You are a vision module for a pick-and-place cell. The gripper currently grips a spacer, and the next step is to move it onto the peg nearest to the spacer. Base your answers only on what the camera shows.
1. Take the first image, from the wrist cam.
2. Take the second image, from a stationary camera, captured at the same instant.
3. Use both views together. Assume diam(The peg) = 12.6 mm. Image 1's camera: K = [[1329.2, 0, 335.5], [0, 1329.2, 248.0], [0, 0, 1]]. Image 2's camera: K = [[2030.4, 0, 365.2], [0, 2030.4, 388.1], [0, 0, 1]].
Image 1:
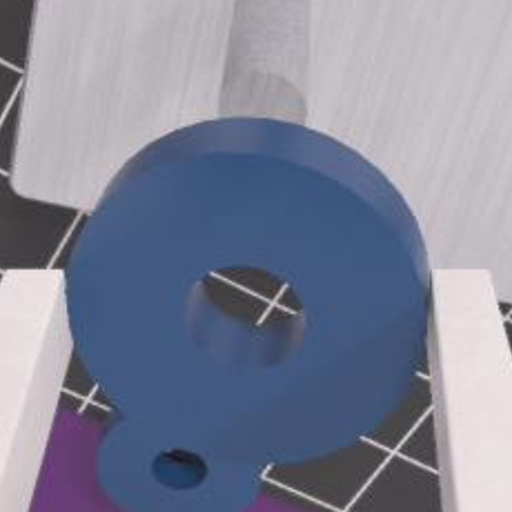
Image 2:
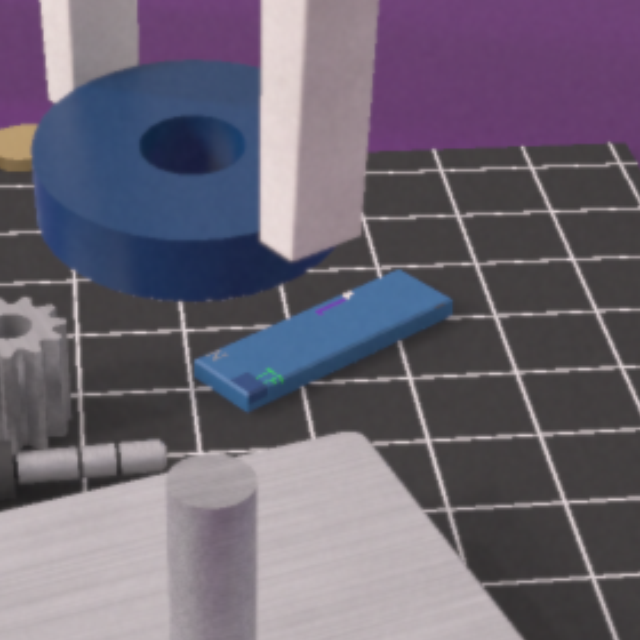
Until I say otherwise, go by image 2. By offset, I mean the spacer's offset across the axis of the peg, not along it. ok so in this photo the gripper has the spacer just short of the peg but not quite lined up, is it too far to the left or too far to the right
too far to the left
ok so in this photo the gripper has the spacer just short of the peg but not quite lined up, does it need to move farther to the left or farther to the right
farther to the right
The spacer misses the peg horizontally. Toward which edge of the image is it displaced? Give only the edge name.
left
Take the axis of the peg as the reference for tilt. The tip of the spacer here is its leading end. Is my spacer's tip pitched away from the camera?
Yes.
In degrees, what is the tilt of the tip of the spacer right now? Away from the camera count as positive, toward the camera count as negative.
+7°
